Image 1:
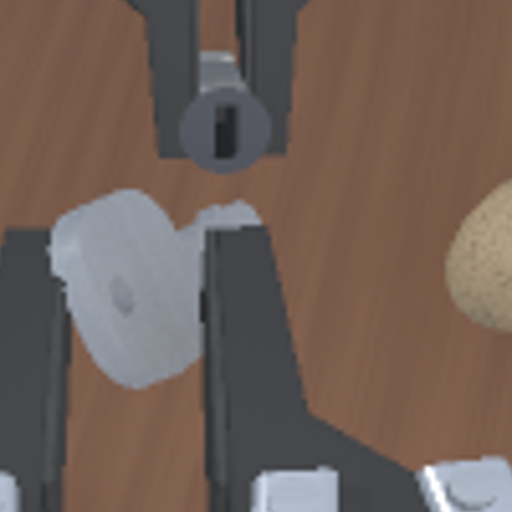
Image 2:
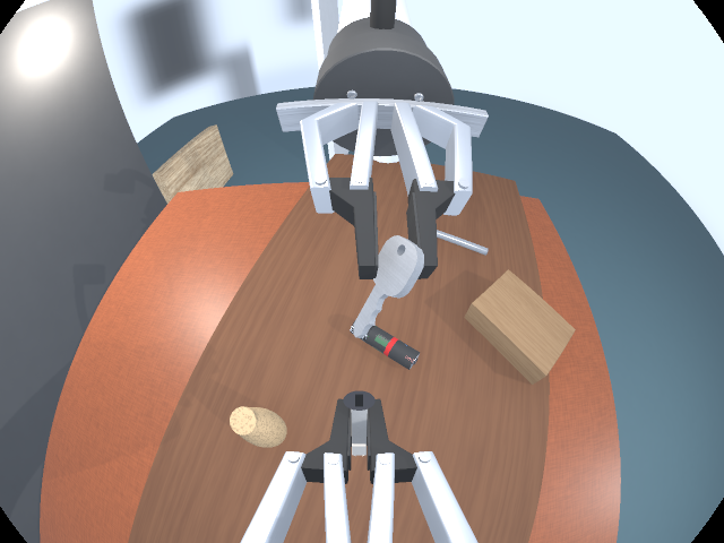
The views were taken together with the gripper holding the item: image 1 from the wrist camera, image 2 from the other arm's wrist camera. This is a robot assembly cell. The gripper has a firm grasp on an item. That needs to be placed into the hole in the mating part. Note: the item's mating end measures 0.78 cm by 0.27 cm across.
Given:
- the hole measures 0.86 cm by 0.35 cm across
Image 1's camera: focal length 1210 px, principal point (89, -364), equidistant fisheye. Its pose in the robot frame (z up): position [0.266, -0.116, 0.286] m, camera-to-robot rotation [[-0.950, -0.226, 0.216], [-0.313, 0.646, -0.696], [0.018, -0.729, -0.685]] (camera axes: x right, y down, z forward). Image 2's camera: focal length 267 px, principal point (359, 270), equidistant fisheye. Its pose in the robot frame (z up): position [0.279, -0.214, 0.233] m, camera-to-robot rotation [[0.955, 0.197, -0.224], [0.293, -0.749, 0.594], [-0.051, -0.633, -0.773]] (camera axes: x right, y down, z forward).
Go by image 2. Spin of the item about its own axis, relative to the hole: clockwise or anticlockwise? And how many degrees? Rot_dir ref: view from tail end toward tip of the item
Anticlockwise, 29°
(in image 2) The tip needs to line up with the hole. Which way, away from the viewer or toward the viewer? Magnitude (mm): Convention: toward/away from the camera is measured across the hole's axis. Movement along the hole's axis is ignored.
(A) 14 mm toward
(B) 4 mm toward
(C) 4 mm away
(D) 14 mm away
B
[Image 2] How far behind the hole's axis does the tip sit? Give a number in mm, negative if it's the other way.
4
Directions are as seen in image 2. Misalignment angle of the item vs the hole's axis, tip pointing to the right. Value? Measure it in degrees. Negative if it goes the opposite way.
-26
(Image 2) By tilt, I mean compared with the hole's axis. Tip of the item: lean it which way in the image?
Right
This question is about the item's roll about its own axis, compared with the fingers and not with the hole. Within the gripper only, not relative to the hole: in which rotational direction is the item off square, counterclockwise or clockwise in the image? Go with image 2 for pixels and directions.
Counterclockwise
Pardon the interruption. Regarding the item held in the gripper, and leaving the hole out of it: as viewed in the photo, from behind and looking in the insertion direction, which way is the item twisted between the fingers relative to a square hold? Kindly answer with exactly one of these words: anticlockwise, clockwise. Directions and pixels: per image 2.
anticlockwise
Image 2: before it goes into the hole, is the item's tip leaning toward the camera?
no
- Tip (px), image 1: (248, 219)
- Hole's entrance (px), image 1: (225, 130)
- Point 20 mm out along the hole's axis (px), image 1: (236, 168)
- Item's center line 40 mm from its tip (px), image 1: (99, 306)
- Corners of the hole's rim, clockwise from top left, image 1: (214, 104), (237, 103), (236, 157), (213, 157)
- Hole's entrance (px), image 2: (359, 400)
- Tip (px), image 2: (357, 336)
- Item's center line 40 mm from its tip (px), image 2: (406, 247)
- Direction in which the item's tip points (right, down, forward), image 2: [-0.44, 0.86, 0.27]
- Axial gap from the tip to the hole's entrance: 30 mm
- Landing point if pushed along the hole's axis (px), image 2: (357, 394)
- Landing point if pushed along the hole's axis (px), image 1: (230, 155)
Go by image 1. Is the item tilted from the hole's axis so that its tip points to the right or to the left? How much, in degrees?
Right, 24°
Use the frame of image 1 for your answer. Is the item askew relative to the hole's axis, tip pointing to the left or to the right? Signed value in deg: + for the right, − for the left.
24
